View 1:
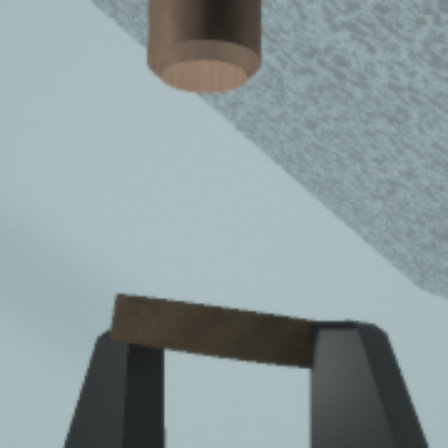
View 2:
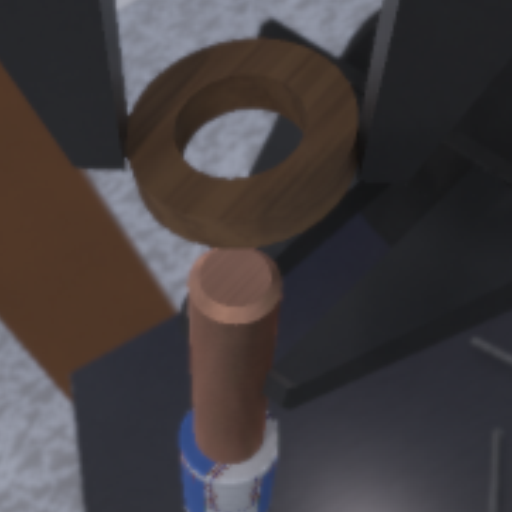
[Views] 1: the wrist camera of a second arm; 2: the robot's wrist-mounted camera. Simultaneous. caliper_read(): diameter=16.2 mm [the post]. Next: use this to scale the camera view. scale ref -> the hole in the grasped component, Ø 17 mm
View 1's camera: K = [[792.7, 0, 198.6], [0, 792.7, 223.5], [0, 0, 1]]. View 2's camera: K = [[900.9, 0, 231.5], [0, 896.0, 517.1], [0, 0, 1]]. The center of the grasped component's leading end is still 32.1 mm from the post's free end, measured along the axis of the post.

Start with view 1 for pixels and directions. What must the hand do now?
Swing the grasped component's rear end 7° right and 5° toward the camera, pivoting on its leading end. Move the grasped component 3.2 mm left and 3.0 mm toward the camera. Then guide it straight on.
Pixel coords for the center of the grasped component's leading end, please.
(224, 309)
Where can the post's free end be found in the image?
(203, 77)
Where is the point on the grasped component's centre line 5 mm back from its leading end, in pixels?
(219, 345)
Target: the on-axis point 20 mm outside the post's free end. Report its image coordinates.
(202, 216)
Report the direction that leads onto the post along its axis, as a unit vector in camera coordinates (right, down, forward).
[0.01, -0.98, 0.20]
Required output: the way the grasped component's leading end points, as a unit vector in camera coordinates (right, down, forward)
[0.14, -0.98, 0.12]
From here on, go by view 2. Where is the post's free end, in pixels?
(235, 276)
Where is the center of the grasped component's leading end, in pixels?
(245, 158)
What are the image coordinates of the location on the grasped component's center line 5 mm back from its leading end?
(240, 130)
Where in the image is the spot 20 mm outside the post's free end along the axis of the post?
(237, 194)
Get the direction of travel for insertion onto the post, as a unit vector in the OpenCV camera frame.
[-0.02, 0.35, 0.94]
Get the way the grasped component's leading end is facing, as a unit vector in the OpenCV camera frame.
[0.13, 0.36, 0.92]
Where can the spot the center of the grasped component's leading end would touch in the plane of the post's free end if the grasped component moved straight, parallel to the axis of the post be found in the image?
(239, 298)
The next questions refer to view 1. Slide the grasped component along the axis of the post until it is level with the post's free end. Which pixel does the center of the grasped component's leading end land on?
(226, 85)
